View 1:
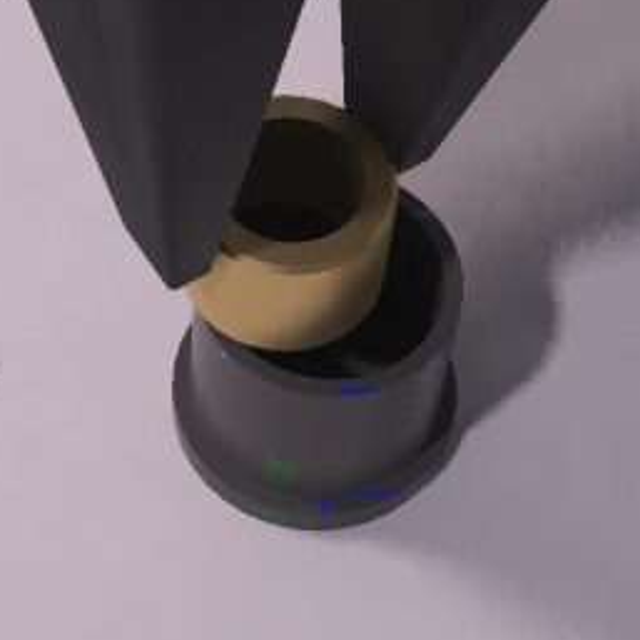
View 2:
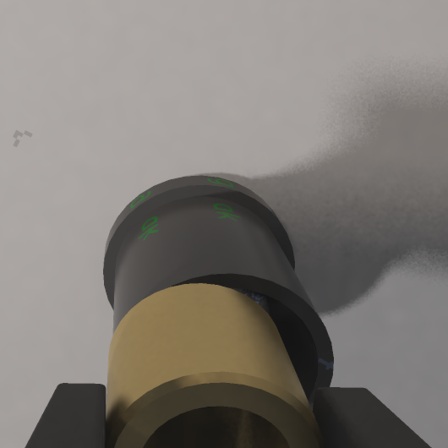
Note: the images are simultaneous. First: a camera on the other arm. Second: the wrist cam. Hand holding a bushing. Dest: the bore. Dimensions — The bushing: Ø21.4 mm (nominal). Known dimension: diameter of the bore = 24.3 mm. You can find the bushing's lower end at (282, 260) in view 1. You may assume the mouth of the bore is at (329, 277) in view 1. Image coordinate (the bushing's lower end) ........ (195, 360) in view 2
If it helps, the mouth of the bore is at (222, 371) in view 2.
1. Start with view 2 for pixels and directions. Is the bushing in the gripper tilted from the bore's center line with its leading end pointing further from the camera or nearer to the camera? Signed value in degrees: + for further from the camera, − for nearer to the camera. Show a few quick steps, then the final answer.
Leading end at (195, 360)
10 mm back along its center line: (207, 425)
If it were straight, that would be at (207, 425)
The difference has a component of 0.1 px further from the camera
At about 7.74 px/mm, that's 0.1 / 7.74 = 0.0 mm
Its back end leans asin(0.0 / 10) = 0° that way
=> 0

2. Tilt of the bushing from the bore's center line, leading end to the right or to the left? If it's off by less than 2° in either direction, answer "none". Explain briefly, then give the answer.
Leading end at (195, 360)
10 mm back along its center line: (207, 425)
If it were straight, that would be at (207, 425)
The difference has a component of 0.2 px to the right
At about 9.55 px/mm, that's 0.2 / 9.55 = 0.0 mm
Its back end leans asin(0.0 / 10) = 0° that way
=> none

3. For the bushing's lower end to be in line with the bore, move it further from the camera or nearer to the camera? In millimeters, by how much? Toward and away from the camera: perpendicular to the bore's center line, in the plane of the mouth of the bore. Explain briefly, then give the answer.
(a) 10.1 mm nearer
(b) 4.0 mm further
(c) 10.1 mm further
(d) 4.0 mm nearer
View 2: leading end at (195, 360), bore at (222, 371)
View 1: leading end at (282, 260), bore at (329, 277)
Let g be the gap along the axis, d the offset away from view 2's camera, and s the offset to the right in view 2
s ≈ -3.0 mm
In view 2 it looks -1.8 mm out along the axis: 0.66 g + 0.75 d + 0.02 s = -1.8
In view 1 it looks 1.0 mm out along the axis: 0.53 g - 0.51 d + 0.68 s = 1.0
Solving: g = 1.9 mm, d = -4.0 mm
=> b
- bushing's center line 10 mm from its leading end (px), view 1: (287, 207)
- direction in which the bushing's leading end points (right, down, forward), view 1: [-0.05, 0.57, 0.82]
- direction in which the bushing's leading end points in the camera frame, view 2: [0.01, -0.28, 0.96]
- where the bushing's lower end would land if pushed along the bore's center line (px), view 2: (193, 349)
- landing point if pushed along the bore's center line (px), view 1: (281, 270)

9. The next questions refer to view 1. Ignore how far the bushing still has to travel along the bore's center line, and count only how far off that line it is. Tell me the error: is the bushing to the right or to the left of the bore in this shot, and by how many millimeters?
To the left, 5.0 millimeters

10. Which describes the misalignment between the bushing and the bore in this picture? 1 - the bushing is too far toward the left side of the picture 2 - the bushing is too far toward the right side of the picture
1
